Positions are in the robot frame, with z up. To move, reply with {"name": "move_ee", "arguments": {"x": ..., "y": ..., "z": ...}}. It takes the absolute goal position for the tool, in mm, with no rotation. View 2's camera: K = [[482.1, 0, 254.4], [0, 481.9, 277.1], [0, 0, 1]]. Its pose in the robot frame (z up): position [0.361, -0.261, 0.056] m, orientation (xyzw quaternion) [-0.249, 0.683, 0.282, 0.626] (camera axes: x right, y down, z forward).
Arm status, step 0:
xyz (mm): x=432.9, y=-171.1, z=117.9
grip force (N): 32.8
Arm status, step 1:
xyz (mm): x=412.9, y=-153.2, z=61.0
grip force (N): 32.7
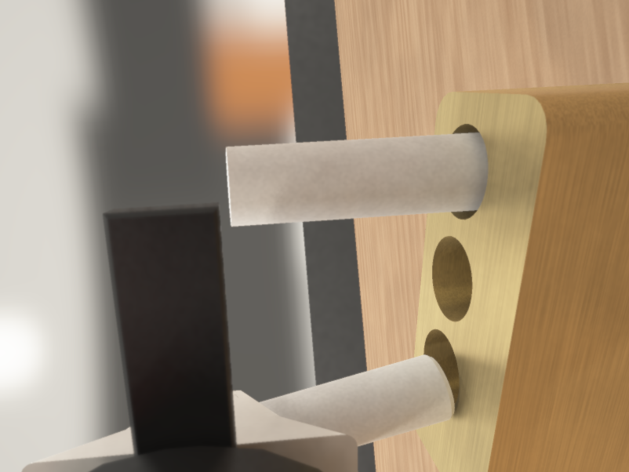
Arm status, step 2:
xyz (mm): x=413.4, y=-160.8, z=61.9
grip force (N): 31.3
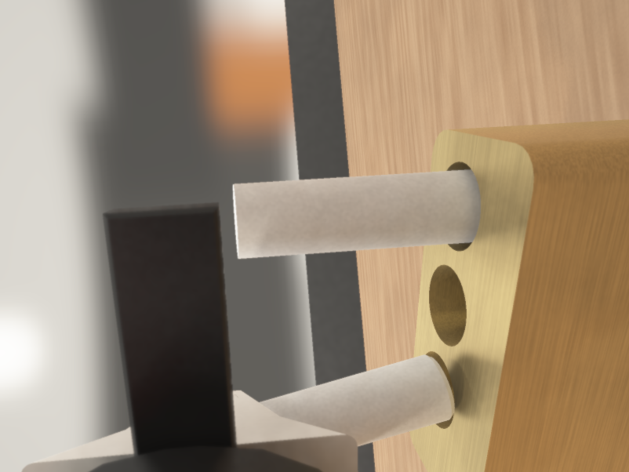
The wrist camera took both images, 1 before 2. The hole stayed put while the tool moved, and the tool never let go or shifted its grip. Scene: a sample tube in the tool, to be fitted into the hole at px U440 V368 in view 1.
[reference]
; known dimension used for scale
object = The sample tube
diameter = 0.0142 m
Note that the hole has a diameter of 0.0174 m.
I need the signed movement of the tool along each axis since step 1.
x=0.5, y=-7.6, z=0.9
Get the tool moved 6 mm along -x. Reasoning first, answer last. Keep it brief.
Now at x=413.4, y=-160.8, z=61.9
Move by x=-6.0, y=0.0, z=0.0
x: 413.4 - 6.0 = 407.4
y: -160.8 + 0.0 = -160.8
z: 61.9 + 0.0 = 61.9
=> {"name": "move_ee", "arguments": {"x": 407.4, "y": -160.8, "z": 61.9}}
